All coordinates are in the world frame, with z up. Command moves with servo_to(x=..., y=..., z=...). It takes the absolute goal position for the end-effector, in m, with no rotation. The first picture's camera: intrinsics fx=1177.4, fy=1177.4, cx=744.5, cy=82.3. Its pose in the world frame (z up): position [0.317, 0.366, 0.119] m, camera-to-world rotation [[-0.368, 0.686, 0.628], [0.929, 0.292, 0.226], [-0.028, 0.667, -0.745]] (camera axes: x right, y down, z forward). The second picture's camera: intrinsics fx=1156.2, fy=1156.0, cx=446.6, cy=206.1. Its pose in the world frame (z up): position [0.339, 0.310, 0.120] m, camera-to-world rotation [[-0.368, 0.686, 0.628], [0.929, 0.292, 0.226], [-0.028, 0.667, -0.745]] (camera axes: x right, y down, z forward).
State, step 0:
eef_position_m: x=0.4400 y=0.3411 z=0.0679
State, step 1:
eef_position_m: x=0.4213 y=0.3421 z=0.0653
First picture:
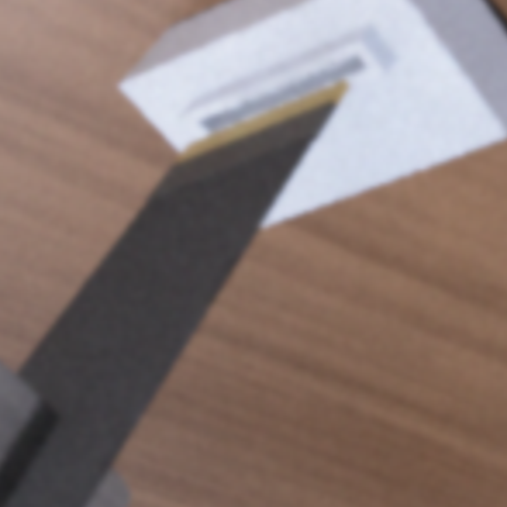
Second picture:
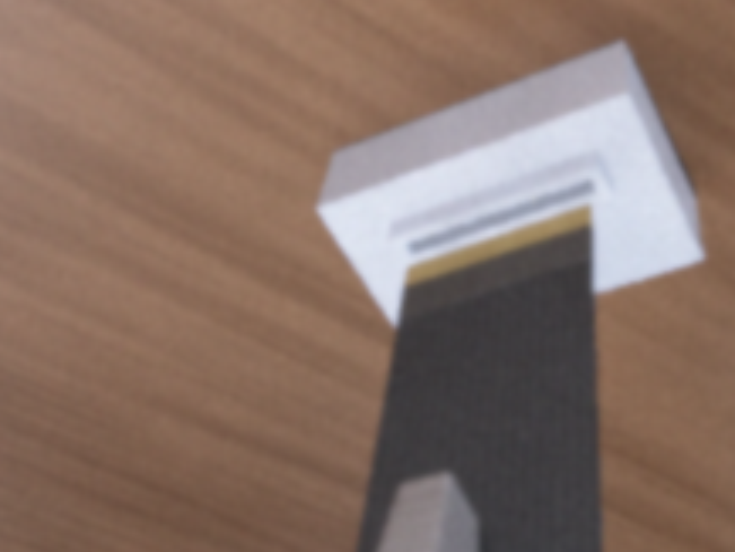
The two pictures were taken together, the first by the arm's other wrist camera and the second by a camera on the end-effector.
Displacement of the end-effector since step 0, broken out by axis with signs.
x=-0.0187 y=0.0010 z=-0.0026
